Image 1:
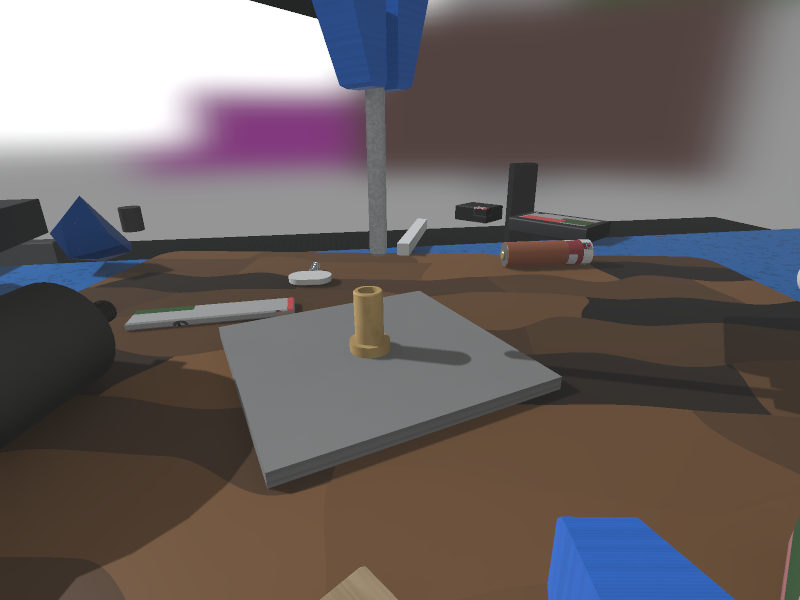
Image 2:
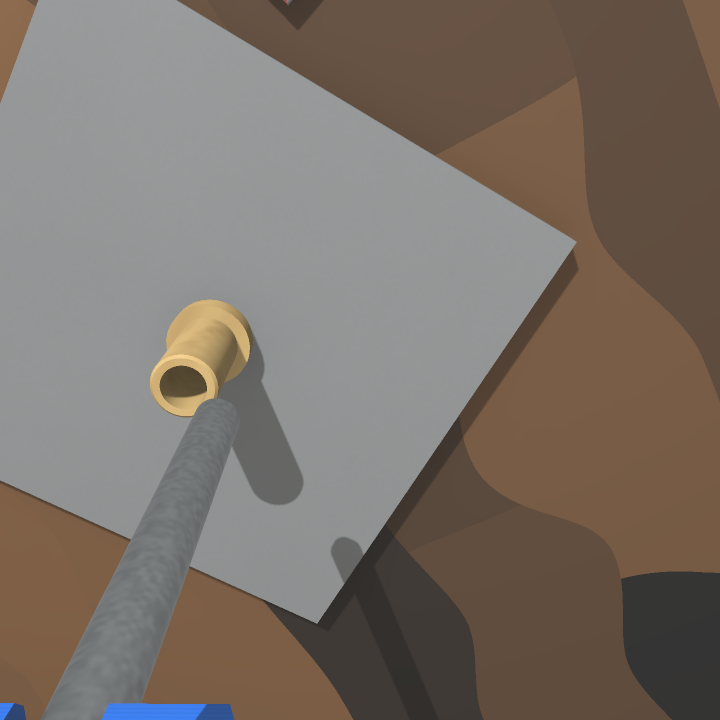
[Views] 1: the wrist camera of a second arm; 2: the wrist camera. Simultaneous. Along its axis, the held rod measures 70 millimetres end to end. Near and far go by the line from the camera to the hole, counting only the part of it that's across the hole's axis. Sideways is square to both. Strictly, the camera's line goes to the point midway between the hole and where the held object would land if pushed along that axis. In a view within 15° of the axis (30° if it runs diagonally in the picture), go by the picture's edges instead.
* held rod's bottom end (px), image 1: (378, 254)
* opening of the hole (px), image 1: (368, 290)
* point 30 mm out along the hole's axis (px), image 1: (364, 195)
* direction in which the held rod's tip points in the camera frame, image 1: [0.00, 0.94, 0.35]
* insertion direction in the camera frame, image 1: [0.01, 0.94, 0.35]
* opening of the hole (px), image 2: (183, 387)
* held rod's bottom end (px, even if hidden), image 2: (218, 415)
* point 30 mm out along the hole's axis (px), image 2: (115, 503)
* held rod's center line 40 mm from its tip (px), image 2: (121, 645)
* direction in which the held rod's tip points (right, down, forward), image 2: [0.00, -0.36, 0.93]
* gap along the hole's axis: 10.2 mm
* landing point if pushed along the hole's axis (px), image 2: (232, 384)
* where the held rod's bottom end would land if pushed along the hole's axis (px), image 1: (379, 284)
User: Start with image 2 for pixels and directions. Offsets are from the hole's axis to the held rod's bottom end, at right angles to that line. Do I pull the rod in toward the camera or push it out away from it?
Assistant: Push it out away from the camera, 3.7 mm.
